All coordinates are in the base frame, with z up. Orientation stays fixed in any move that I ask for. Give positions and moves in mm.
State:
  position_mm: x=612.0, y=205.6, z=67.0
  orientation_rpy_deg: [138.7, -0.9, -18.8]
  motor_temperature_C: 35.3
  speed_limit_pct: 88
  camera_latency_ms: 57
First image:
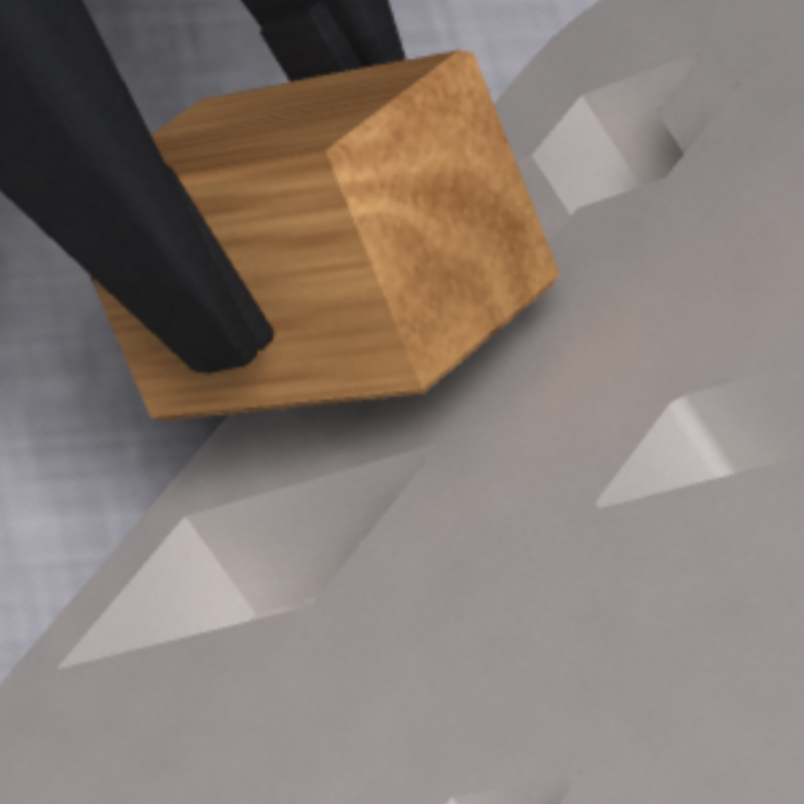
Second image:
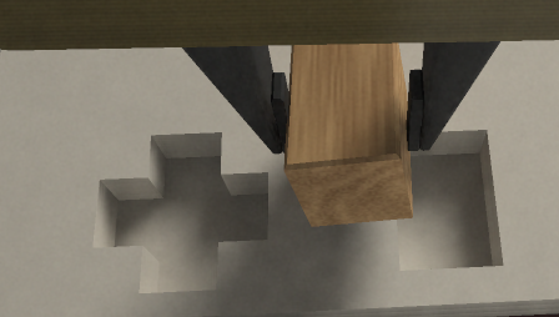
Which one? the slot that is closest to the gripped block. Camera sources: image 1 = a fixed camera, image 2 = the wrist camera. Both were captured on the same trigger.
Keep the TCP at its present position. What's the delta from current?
x=0.0, y=0.0, z=0.0
